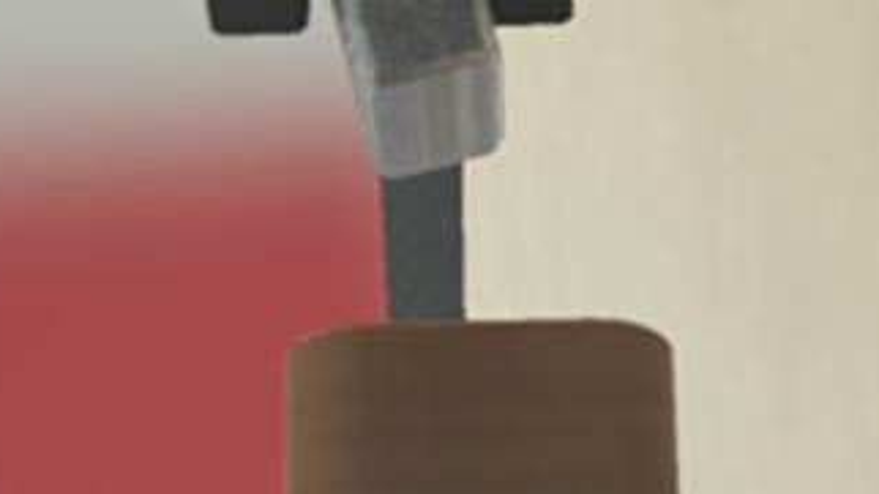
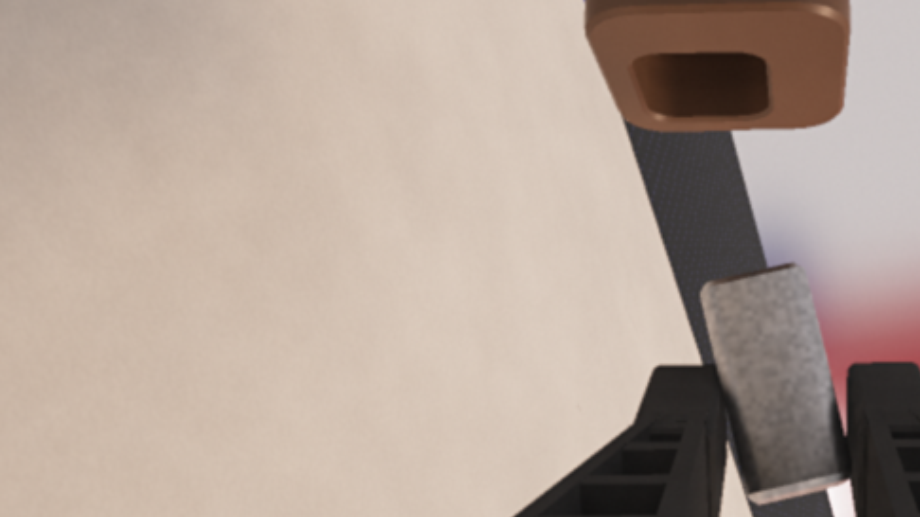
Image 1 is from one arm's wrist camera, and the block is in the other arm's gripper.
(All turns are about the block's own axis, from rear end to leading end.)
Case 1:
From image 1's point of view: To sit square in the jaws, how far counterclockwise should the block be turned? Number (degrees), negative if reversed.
0
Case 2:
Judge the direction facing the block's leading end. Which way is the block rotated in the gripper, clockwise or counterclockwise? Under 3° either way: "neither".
neither
